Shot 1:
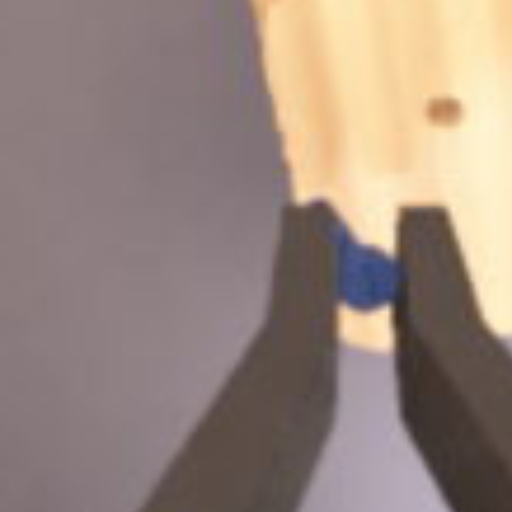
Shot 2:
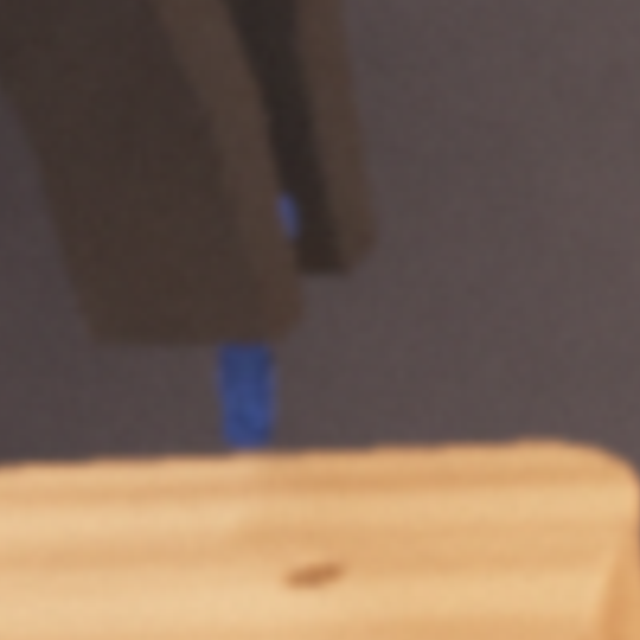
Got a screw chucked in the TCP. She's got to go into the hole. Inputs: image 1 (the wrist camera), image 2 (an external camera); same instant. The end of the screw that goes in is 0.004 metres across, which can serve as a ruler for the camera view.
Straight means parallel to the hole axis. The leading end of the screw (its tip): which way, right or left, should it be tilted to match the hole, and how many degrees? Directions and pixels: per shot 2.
Right, 7°

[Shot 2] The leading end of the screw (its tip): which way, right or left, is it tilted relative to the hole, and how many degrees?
Left, 7°

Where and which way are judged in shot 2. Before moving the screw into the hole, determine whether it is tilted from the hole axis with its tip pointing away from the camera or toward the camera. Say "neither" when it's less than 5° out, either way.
Away

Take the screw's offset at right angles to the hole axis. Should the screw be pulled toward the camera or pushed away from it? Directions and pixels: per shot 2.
pulled

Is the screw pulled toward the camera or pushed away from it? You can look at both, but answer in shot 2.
pushed
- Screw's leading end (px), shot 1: [317, 209]
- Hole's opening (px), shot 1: [444, 114]
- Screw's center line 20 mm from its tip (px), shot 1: [360, 271]
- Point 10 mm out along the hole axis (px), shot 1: [453, 160]
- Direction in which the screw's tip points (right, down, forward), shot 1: [-0.22, -0.36, 0.91]
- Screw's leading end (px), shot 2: [248, 434]
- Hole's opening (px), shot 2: [313, 572]
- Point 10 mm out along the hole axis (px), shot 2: [288, 454]
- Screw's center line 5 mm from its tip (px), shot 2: [246, 388]
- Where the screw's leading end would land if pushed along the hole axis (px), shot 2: [256, 471]
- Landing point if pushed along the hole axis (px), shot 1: [317, 193]
